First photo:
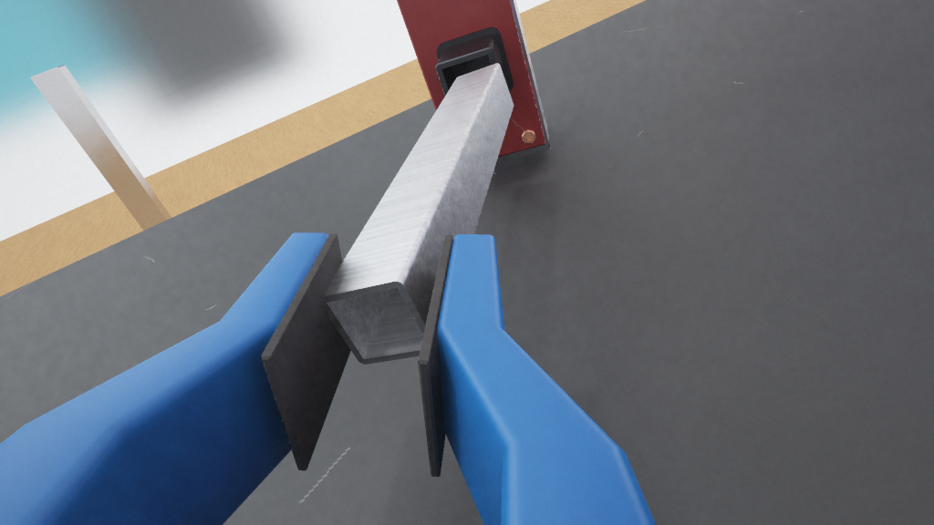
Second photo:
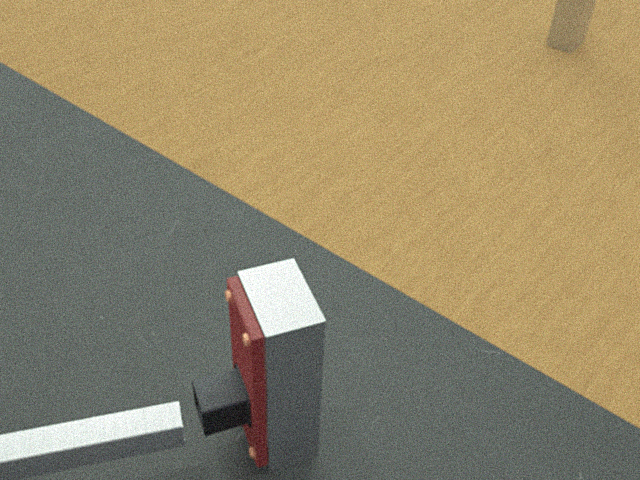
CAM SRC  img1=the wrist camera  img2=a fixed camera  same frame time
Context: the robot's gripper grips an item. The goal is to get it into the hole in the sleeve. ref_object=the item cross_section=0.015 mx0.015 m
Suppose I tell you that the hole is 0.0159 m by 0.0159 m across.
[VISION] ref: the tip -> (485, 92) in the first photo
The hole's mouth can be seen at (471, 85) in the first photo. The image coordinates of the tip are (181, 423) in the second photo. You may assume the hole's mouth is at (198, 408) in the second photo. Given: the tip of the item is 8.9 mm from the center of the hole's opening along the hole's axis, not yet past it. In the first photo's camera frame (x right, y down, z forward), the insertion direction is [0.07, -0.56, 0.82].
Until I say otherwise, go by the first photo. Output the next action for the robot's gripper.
Tilt the item's rear end 6° to the right and 3° nearer to the camera, pivoting on its tip. Roll it 4° clockwise, as seen from its rear end. Move the item 4.6 mm to the left and 1.2 mm further from the camera. Then slide it straight in.

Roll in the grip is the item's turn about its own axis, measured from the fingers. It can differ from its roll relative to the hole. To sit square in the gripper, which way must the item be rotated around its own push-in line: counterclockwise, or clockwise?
It must be rotated clockwise, by 20 degrees.

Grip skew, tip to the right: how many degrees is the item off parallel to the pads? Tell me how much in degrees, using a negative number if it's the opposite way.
6
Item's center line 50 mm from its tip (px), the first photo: (454, 160)
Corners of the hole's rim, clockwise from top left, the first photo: (441, 69), (487, 54), (501, 101), (456, 114)
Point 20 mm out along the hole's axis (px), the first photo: (467, 104)
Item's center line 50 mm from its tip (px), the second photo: (68, 445)
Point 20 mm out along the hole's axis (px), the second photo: (155, 420)
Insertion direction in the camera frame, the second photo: [0.93, -0.22, 0.29]
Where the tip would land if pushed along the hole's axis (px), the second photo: (200, 417)
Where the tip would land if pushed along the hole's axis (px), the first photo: (486, 84)

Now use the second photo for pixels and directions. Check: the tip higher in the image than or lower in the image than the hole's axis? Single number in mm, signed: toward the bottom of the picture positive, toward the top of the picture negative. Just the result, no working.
4.4

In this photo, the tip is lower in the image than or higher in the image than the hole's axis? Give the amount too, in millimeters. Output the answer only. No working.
Lower, 4.4 mm

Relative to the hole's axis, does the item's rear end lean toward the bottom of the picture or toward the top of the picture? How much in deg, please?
Up, 5°

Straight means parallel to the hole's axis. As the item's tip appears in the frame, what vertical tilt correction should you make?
Tip tilted up

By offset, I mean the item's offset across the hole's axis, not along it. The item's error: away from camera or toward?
Toward the camera.

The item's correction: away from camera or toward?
Away from the camera.
